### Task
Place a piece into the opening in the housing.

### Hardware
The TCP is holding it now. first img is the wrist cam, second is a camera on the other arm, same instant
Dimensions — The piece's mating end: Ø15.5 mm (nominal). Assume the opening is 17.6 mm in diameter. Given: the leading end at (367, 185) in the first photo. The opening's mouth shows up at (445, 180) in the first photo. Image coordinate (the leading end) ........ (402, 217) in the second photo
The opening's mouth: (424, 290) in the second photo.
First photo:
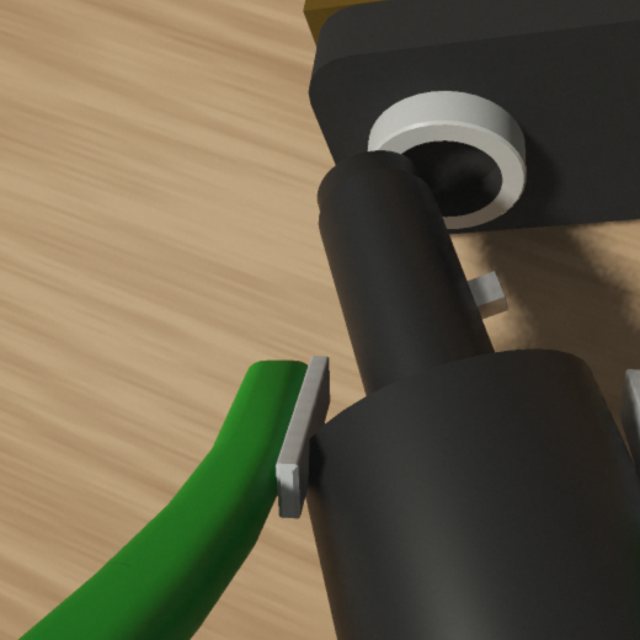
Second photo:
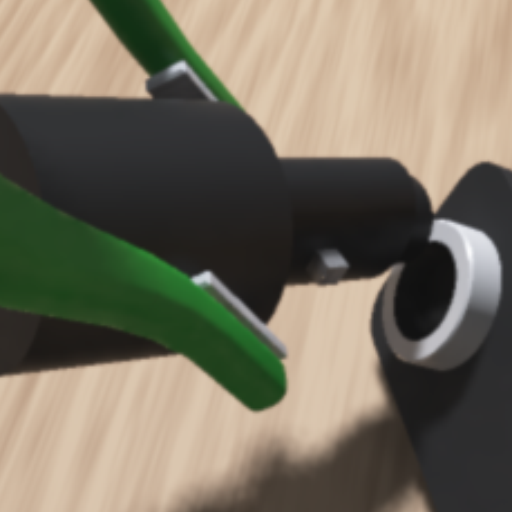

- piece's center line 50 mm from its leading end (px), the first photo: (477, 513)
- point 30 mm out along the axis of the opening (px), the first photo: (438, 351)
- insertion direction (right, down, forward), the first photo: [0.04, -0.82, 0.58]
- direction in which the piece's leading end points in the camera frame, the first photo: [-0.29, -0.81, 0.51]
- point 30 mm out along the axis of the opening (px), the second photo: (273, 246)
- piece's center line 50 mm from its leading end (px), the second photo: (155, 229)
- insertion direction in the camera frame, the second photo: [0.83, 0.19, 0.53]
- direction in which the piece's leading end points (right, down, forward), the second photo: [0.75, -0.12, 0.65]
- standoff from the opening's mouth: 5.0 mm
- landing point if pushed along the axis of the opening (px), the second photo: (425, 225)
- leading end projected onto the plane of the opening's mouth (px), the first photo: (370, 160)
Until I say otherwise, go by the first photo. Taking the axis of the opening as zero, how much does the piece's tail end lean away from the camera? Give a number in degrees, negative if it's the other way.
1
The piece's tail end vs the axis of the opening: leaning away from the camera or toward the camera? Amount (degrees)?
away, 1 deg
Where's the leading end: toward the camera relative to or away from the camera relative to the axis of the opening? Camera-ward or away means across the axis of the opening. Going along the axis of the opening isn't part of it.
toward
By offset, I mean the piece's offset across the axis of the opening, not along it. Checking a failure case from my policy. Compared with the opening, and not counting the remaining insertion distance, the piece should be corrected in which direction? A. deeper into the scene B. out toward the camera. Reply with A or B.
A
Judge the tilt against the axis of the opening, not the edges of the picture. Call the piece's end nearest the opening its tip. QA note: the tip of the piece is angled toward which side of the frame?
Left
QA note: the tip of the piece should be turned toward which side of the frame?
Right
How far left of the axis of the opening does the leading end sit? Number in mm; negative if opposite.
11.5
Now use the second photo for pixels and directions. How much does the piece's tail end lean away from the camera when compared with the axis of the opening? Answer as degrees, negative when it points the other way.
-13
